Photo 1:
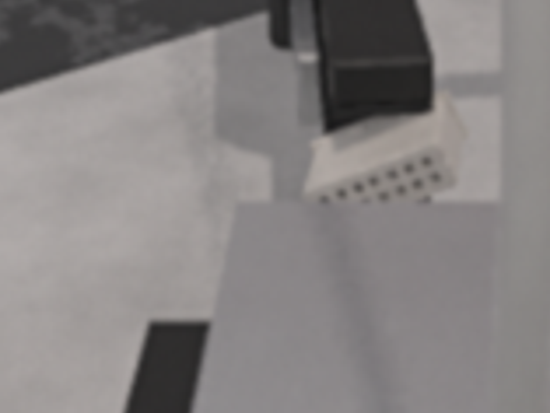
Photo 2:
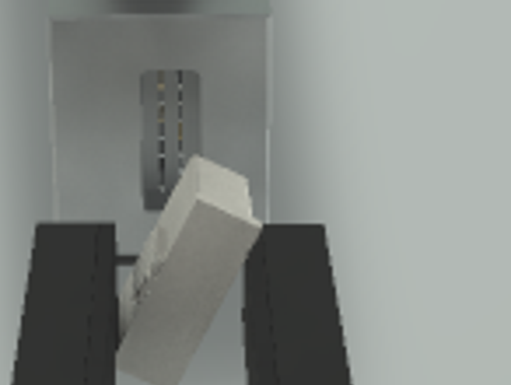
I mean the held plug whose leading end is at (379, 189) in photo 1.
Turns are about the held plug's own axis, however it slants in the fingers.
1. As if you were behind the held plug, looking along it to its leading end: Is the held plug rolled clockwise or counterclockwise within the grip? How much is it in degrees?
Clockwise, 26 deg

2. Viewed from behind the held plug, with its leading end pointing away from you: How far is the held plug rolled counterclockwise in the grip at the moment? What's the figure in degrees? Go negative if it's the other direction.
-26

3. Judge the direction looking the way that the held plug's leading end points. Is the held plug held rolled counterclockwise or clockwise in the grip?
Clockwise
